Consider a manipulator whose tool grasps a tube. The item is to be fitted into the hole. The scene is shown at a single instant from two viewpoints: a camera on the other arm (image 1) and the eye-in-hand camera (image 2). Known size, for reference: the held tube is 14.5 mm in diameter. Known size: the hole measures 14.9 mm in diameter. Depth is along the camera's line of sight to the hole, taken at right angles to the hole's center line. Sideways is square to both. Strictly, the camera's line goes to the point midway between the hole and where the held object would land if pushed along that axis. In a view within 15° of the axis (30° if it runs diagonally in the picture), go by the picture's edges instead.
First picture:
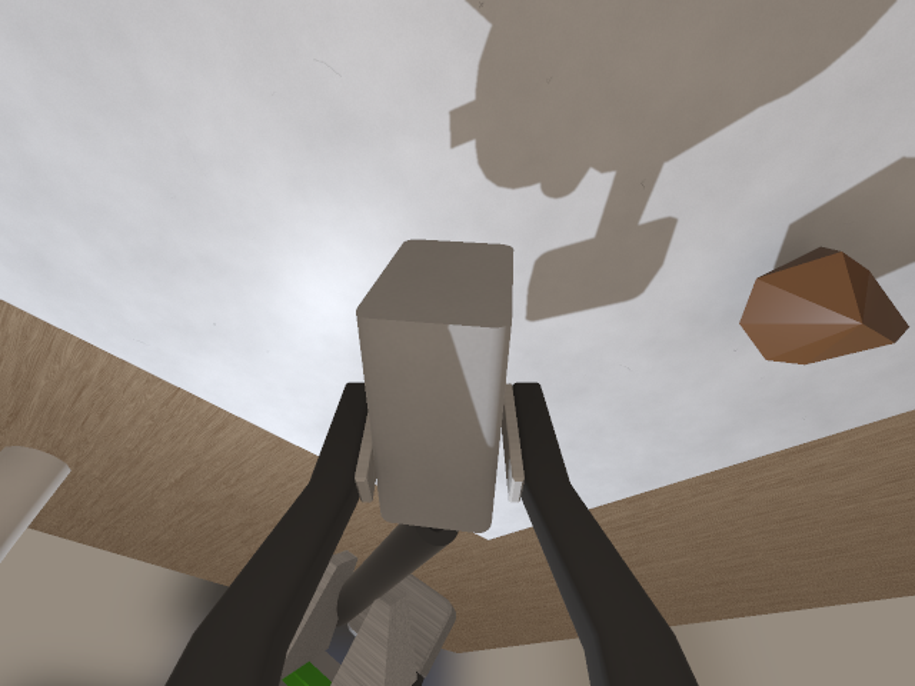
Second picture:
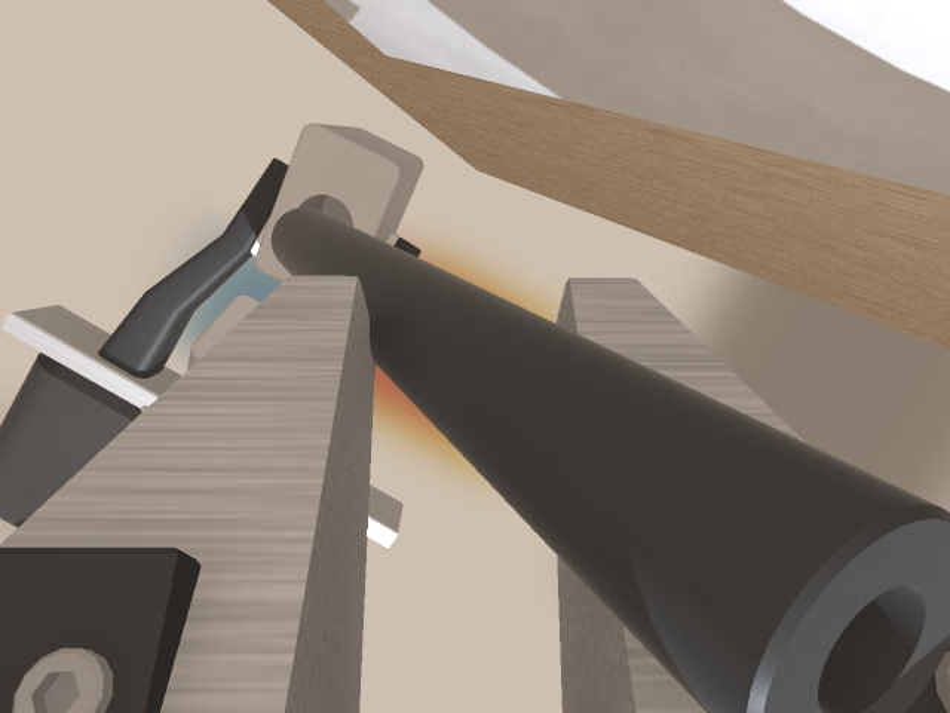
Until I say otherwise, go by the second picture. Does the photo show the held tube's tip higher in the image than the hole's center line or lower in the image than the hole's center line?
Lower
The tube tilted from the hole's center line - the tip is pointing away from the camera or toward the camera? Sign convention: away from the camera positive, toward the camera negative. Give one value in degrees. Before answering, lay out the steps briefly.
Tip at [305, 241]
50 mm back along its center line: [371, 289]
If it were straight, that would be at [206, 292]
The difference has a component of 131.5 px toward the camera
At about 6.47 px/mm, that's 131.5 / 6.47 = 20.3 mm
Its tail end leans asin(20.3 / 50) = 24° that way, so its tip points away from the camera
So: +24
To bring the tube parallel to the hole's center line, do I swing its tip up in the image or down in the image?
Down
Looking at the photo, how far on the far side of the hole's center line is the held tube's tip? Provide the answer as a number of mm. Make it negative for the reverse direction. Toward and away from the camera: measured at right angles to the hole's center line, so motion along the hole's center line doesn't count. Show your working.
The second picture: tip at [305, 241], hole at [323, 225]
The first picture: tip at [437, 519], hole at [444, 465]
Let g be the gap along the axis, d the offset away from the second picture's camera, and s the offset downward in the second picture
s ≈ 1.5 mm
In the second picture it looks 5.1 mm out along the axis: 0.28 g + 0.96 d - 0.01 s = 5.1
In the first picture it looks 15.1 mm out along the axis: 0.67 g + 0.64 d + 0.38 s = 15.1
Solving: g = 23.0 mm, d = -1.4 mm
So: -1.4
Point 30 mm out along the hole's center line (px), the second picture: [286, 242]
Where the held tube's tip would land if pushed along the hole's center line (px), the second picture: [332, 227]
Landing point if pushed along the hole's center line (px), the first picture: [436, 463]
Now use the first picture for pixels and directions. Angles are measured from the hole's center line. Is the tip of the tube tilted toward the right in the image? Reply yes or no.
yes
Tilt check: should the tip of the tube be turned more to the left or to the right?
left
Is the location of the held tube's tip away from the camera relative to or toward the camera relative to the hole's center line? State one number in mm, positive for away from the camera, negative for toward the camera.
+0.6
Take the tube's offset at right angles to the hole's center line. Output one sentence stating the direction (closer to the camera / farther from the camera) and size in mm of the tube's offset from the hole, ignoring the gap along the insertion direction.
The tube is 0.6 mm farther from the camera.
